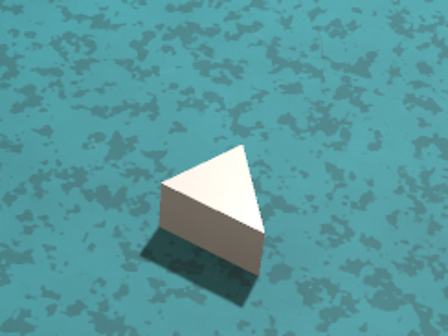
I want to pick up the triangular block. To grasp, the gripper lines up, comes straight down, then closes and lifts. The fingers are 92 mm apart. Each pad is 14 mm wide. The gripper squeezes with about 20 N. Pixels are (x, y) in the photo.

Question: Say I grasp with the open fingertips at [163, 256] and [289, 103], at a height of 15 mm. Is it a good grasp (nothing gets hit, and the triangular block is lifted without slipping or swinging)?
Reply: Yes.
